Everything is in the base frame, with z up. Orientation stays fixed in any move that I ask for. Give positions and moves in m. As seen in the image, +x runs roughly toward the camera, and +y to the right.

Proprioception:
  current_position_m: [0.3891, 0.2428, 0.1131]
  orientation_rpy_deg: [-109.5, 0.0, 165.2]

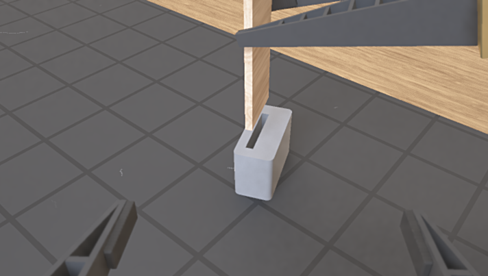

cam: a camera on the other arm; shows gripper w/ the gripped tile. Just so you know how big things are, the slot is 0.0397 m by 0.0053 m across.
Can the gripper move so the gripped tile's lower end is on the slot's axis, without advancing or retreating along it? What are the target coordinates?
[0.3890, 0.2431, 0.1131]

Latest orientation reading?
[-109.5, 0.0, 165.2]

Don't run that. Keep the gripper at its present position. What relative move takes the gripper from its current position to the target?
[0.0000, 0.0000, 0.0000]
